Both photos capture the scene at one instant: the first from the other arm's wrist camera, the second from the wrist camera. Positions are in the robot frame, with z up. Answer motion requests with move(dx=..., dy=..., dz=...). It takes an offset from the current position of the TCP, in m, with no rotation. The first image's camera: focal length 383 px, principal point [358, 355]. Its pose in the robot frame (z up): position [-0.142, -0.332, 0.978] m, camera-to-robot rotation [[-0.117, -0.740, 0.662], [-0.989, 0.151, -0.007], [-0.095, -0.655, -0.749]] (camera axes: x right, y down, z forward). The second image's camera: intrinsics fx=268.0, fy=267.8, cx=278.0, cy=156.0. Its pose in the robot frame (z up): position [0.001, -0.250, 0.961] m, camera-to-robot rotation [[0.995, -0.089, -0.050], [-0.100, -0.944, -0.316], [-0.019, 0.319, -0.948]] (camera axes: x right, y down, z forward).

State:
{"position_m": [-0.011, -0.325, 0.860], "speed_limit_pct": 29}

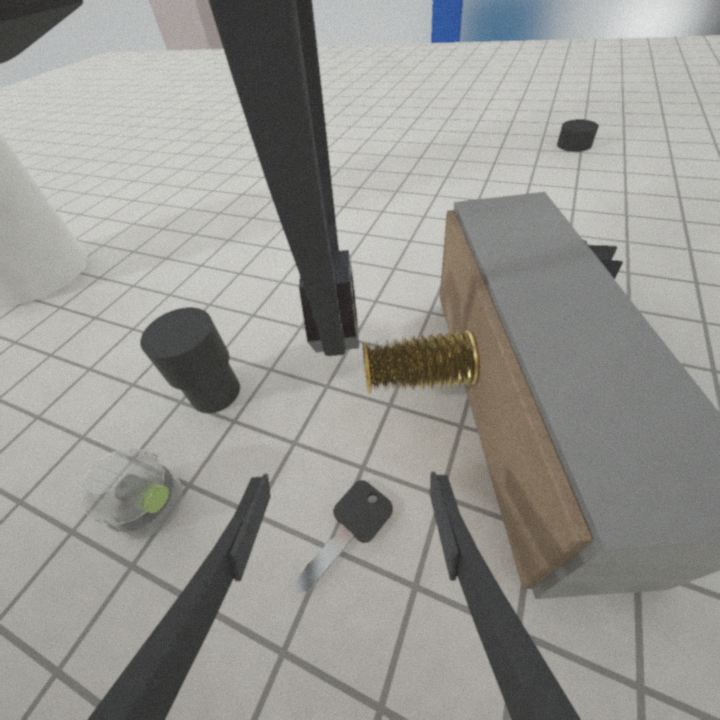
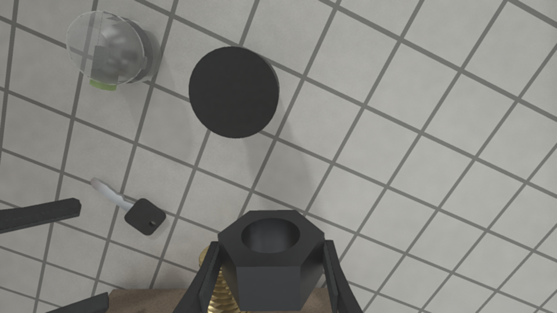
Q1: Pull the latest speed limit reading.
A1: 29%
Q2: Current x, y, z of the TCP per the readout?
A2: [-0.011, -0.325, 0.860]
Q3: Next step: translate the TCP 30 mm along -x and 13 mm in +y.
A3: move(dx=-0.030, dy=0.013, dz=0.000)
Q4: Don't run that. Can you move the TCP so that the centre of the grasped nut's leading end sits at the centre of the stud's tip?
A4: move(dx=-0.026, dy=0.000, dz=-0.016)
